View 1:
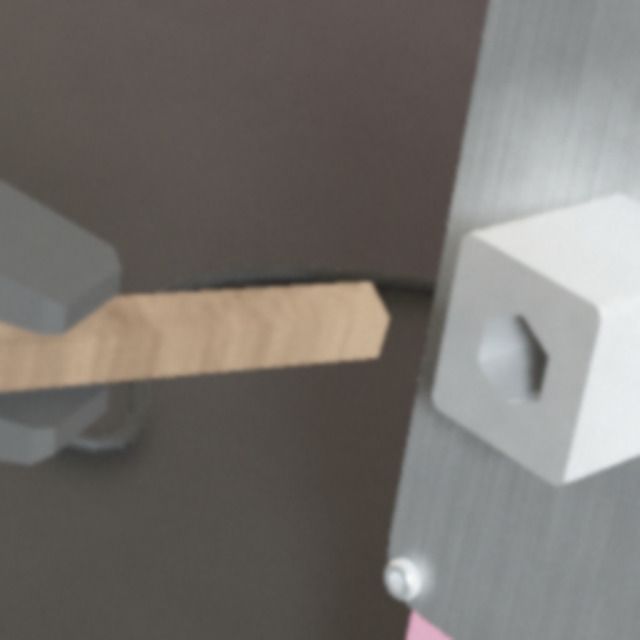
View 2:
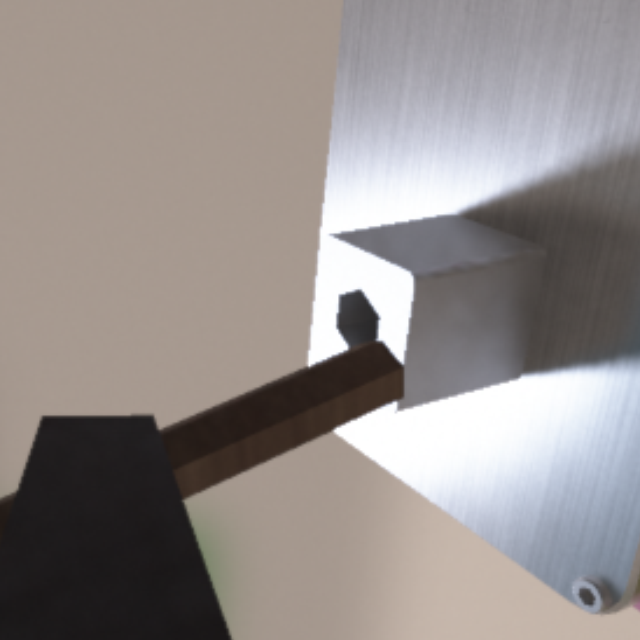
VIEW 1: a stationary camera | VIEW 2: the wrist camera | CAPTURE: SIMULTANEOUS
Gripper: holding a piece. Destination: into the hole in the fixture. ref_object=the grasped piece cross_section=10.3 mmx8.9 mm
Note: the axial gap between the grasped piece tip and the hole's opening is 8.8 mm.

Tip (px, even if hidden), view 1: (362, 321)
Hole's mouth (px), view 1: (512, 359)
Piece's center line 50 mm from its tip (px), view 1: (17, 346)
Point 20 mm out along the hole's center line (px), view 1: (390, 399)
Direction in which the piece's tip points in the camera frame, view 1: [0.71, -0.09, 0.69]
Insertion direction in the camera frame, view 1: [0.73, -0.25, 0.64]
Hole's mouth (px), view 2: (357, 322)
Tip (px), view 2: (384, 368)
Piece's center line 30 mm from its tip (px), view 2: (210, 446)
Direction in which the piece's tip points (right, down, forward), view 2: [0.88, -0.34, 0.33]
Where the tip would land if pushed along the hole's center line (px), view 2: (431, 357)
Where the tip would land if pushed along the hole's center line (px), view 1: (414, 306)
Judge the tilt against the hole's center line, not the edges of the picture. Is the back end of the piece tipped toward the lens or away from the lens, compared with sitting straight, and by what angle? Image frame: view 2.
Away from the lens, 4°
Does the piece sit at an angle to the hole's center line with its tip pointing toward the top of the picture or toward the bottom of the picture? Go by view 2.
Up
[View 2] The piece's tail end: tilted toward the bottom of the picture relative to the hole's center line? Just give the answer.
Yes
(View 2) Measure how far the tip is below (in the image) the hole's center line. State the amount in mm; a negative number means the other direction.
7.9
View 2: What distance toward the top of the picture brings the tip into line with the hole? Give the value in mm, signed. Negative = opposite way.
7.9
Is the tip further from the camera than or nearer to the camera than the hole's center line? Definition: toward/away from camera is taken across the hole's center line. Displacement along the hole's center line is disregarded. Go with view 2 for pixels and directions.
Nearer
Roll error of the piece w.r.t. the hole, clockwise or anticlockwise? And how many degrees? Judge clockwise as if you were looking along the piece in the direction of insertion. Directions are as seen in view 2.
0 degrees
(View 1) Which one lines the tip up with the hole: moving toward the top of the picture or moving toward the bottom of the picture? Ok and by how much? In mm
Down, 9.6 mm
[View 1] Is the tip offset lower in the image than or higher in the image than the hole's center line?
Higher
